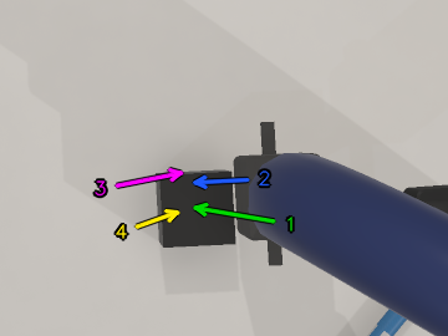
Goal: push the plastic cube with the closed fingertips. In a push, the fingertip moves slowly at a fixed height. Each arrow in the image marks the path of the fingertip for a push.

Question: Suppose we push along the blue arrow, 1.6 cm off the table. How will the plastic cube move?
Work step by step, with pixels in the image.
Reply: The push goes from (247, 179) to (195, 182).
In the image, it goes mostly left.
The center of mass is at (194, 207).
The push's line passes above the center of mass.
Pushing left, above the center of mass, turns it counterclockwise.
Answer: It slides, and turns counterclockwise by about 25° (seen from above).
